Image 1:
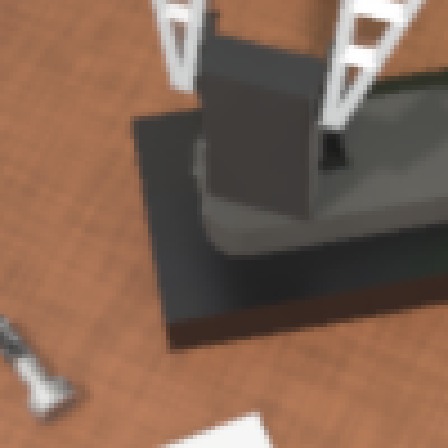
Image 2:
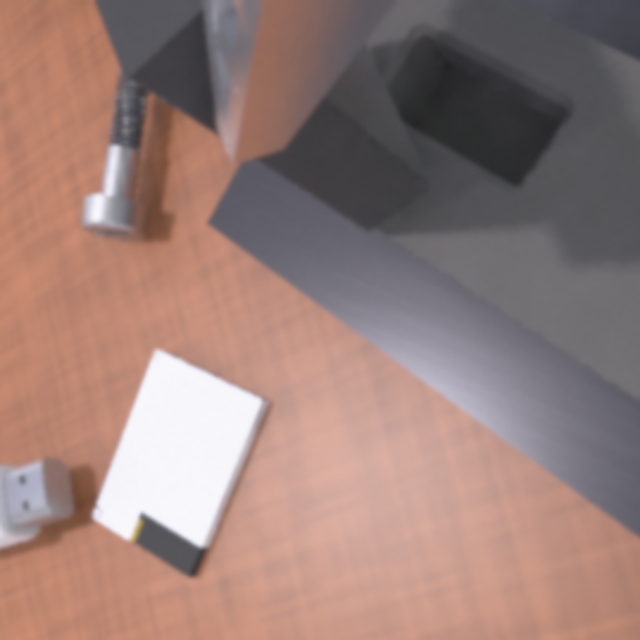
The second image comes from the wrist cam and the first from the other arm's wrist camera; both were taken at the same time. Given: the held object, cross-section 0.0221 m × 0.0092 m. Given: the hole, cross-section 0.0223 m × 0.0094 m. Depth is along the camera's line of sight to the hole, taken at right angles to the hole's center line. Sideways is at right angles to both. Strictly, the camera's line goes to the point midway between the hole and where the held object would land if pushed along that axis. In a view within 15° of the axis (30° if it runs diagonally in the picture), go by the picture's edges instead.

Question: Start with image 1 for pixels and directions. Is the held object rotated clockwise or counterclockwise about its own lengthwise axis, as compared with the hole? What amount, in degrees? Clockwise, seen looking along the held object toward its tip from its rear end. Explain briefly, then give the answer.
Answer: Across its tip, its midline runs from (212, 176) to (312, 202)
Matched to the hole, that would run from (211, 198) to (313, 181)
So it's rolled about 28° clockwise
So: clockwise, 28 deg
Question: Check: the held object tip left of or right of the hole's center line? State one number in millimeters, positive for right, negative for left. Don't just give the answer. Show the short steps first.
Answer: Tip at (262, 189), hole at (293, 155)
Gap along the axis ≈ 2.1 mm
Pushed straight in, it lands at (262, 194)
Its miss has a component of 31.5 px left
Scale that way ≈ 4.67 px/mm
Offset = 31.5 / 4.67 = 6.7 mm
So: -6.7
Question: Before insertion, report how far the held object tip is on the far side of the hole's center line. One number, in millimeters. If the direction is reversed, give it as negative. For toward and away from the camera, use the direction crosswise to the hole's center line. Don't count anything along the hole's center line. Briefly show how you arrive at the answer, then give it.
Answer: Image 1: tip at (262, 189), hole at (293, 155)
Image 2: tip at (364, 135), hole at (465, 105)
Let g be the gap along the axis, d the offset away from image 1's camera, and s the offset to the right in image 1
s ≈ -6.7 mm
In image 1 it looks -7.3 mm out along the axis: 0.52 g + 0.85 d + 0.02 s = -7.3
In image 2 it looks -10.2 mm across the axis (right is positive): 1.0 d + 0.06 s = -10.2
Solving: g = 2.2 mm, d = -9.8 mm
So: -9.8
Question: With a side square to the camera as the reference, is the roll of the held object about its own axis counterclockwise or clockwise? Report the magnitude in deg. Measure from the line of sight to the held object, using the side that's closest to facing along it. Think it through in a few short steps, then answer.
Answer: Across its tip, its midline runs from (212, 176) to (312, 202)
Square to the camera, that would run from (210, 191) to (314, 188)
So it's rolled about 19° clockwise
So: clockwise, 19 deg
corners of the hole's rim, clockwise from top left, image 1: (239, 145), (339, 128), (349, 165), (247, 182)
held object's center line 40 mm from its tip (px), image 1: (259, 82)
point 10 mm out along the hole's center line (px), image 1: (294, 130)
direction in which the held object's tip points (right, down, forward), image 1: [0.02, 0.54, 0.84]
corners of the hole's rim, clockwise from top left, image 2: (418, 28), (569, 106), (515, 186), (372, 103)
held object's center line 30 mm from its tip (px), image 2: (227, 23)
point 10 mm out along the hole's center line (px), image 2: (432, 69)
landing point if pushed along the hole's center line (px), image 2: (371, 141)
